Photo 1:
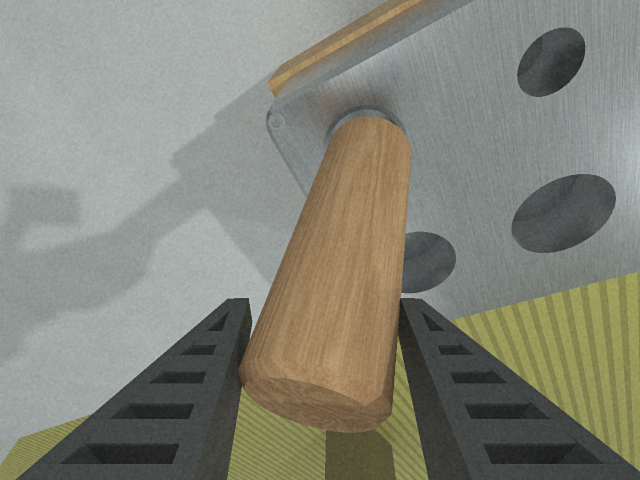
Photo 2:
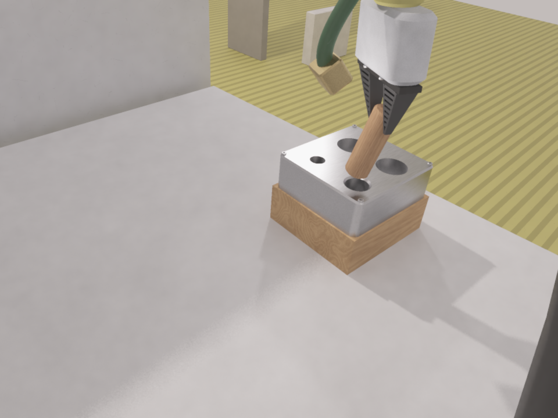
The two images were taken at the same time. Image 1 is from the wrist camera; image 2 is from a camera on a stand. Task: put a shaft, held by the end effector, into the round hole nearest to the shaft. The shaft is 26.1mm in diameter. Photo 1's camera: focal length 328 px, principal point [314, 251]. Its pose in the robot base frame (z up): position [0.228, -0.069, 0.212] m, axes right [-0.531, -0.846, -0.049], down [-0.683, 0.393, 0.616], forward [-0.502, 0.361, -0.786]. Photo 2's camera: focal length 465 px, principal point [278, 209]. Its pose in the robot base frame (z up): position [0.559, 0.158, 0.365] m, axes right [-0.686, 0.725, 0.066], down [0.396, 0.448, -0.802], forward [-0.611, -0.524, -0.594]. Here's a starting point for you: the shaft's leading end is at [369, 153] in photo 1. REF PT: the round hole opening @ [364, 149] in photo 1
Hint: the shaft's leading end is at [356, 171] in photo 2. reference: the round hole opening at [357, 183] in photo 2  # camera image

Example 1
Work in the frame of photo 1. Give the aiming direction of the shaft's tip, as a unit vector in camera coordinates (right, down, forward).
[0.23, -0.72, 0.65]
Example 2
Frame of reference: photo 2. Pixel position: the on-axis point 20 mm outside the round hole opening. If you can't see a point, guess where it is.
[360, 167]
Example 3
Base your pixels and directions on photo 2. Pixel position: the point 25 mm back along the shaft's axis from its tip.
[365, 153]
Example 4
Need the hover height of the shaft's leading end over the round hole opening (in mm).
15.3
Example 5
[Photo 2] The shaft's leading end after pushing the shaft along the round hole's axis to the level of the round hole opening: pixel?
[353, 183]
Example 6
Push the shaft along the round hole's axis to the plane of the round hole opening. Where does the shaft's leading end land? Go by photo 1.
[365, 137]
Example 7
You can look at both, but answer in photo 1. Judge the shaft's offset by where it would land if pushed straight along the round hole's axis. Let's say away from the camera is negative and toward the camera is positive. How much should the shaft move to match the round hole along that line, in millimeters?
-4.3 mm
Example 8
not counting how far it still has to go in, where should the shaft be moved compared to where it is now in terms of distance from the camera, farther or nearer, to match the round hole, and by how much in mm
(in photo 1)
farther, 4.3 mm
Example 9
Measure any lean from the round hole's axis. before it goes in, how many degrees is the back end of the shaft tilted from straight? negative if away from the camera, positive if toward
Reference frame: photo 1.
-6°
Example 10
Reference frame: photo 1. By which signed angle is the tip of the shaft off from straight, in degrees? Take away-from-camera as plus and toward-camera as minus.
-6°
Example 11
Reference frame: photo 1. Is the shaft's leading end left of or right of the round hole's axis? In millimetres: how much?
1.2 mm right
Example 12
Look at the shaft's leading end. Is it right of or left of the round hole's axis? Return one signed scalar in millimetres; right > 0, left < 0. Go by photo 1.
1.2
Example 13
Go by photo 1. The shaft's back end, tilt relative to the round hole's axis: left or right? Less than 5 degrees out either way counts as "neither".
Left
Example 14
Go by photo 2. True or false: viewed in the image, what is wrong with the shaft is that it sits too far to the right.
False
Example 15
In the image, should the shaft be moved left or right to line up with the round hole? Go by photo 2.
Right
